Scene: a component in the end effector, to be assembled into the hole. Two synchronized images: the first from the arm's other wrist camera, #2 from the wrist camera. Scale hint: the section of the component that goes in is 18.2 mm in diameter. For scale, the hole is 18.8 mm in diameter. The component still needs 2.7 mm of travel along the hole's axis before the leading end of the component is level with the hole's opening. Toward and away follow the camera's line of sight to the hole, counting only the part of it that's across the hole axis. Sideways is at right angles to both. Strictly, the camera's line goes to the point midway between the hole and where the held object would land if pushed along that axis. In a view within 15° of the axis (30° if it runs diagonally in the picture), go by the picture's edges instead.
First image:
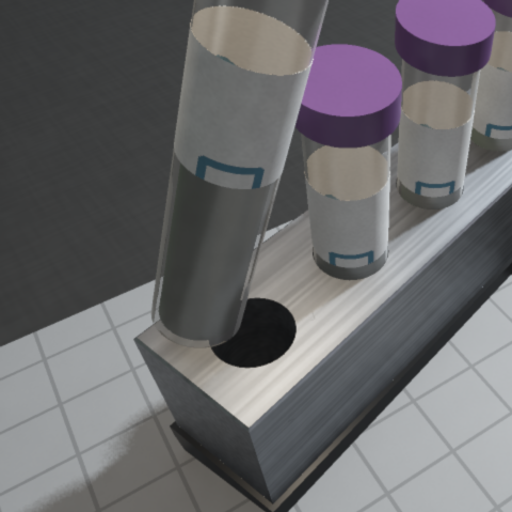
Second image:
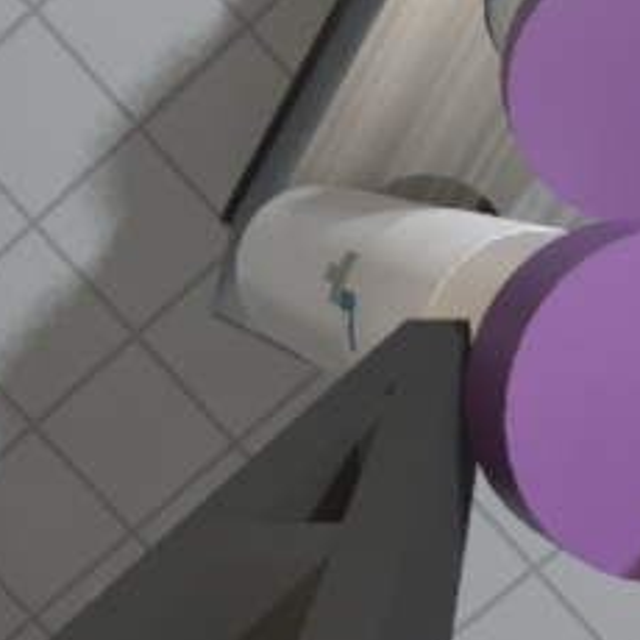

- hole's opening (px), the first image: (253, 331)
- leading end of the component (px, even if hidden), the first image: (197, 317)
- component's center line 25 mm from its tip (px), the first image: (213, 238)
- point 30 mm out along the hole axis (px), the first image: (231, 246)
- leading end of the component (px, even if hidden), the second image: (318, 267)
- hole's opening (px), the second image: (426, 257)
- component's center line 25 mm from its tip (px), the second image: (378, 291)
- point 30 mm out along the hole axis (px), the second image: (437, 341)
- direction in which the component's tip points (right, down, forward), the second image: [-0.37, -0.15, 0.92]
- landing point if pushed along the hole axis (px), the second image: (318, 261)
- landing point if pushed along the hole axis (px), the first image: (199, 324)
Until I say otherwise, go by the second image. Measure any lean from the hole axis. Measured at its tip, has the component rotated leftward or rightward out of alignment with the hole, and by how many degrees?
Leftward, 15°
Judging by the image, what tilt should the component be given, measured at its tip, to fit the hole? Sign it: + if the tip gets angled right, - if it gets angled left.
15°
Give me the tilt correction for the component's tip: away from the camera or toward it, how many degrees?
Toward the camera, 10°
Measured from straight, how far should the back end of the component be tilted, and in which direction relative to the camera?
10°, away from the camera
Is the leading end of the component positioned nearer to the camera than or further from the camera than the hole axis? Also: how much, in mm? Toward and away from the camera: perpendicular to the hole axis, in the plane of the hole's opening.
0 mm
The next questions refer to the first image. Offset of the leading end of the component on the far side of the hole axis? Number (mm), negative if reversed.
6
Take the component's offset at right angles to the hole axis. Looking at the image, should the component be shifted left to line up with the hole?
No
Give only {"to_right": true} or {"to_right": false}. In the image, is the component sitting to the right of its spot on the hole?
{"to_right": false}
